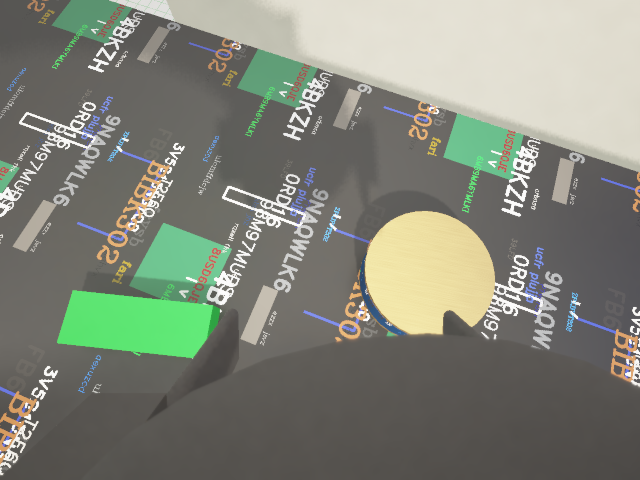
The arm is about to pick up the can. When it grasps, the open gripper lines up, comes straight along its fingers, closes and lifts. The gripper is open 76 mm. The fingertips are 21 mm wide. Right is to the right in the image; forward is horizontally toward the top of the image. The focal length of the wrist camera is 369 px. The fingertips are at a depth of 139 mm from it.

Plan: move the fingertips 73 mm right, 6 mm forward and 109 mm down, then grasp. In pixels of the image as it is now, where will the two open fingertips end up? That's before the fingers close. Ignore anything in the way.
(381, 333) and (494, 334)

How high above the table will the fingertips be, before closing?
18 mm

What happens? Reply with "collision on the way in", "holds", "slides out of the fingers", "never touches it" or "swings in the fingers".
slides out of the fingers
